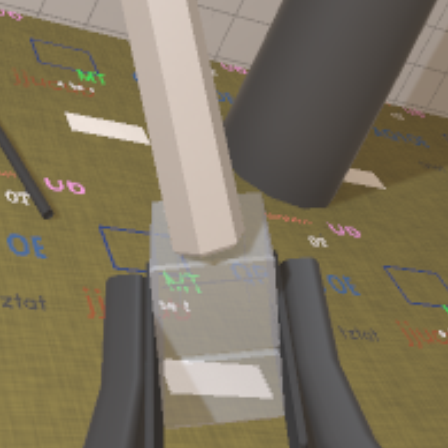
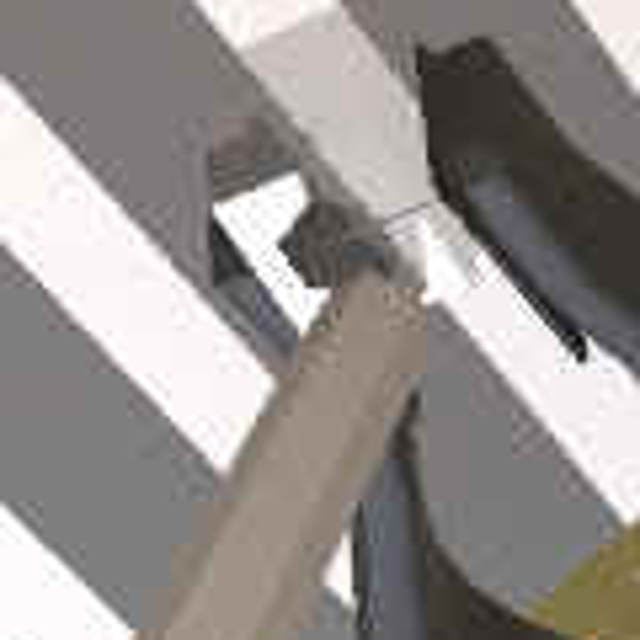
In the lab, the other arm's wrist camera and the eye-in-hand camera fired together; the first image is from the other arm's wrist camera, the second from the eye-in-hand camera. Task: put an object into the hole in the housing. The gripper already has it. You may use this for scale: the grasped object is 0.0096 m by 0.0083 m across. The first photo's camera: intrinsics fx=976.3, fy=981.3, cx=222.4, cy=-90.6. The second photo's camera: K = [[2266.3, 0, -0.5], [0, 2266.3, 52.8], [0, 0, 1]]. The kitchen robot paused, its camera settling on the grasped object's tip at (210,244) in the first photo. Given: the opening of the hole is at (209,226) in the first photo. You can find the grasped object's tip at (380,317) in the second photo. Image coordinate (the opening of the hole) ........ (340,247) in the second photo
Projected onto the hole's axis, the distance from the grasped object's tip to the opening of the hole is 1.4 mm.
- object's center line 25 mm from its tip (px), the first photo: (169,49)
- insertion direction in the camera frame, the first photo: [0.07, 0.98, 0.20]
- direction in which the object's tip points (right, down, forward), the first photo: [0.21, 0.98, -0.02]
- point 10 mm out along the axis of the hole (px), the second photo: (333,328)
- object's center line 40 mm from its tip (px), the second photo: (225,619)
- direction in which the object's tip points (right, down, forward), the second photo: [0.40, -0.42, 0.82]
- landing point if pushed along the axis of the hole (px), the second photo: (380,306)
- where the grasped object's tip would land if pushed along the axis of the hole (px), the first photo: (211,254)

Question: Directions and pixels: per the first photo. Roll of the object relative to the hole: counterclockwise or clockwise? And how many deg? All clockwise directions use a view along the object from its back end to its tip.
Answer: clockwise, 14°

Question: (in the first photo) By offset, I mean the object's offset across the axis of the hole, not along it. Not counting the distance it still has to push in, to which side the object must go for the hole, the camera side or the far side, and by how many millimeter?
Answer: To the far side, 6.8 mm.

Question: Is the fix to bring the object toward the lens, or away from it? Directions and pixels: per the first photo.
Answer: Away from the lens, 6.8 mm.

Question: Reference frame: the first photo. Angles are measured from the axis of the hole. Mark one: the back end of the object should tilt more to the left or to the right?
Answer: right

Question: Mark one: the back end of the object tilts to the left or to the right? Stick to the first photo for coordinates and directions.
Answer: left

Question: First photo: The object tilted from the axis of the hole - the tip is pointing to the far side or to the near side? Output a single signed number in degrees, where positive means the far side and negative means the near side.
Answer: -13
